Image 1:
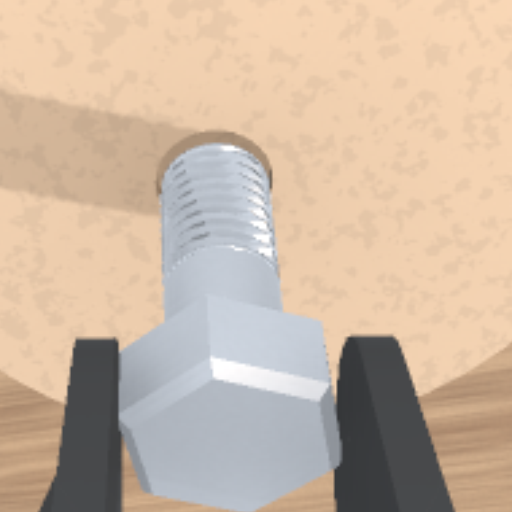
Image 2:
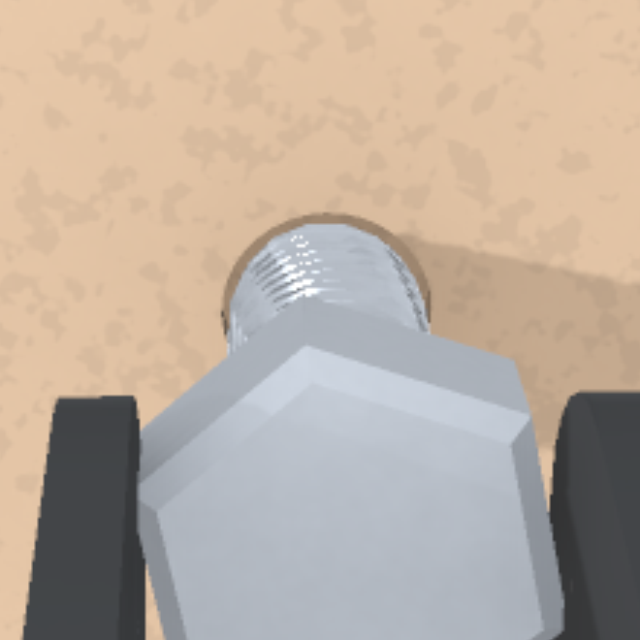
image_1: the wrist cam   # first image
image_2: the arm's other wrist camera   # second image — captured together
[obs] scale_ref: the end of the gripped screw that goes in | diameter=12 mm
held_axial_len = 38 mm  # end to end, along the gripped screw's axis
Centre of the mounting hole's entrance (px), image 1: [214, 181]
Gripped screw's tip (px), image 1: [214, 185]
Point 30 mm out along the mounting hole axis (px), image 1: [225, 362]
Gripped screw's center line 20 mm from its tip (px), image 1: [223, 310]
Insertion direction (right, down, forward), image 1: [0.01, -0.67, 0.74]
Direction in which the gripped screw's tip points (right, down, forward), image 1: [0.00, -0.72, 0.69]
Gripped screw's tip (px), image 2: [326, 313]
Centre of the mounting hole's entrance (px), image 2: [326, 311]
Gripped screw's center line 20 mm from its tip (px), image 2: [337, 431]
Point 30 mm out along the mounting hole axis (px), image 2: [349, 544]
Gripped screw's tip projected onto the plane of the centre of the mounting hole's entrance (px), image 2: [325, 310]
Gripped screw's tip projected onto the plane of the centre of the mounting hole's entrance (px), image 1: [214, 182]

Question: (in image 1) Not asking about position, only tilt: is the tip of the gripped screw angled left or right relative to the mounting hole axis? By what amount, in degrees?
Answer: 0°

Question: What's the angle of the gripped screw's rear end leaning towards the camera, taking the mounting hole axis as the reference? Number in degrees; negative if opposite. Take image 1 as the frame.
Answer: -5

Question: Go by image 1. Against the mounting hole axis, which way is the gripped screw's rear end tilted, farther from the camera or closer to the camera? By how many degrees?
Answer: 5° farther

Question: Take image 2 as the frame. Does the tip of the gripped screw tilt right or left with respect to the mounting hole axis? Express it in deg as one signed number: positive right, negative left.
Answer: 0
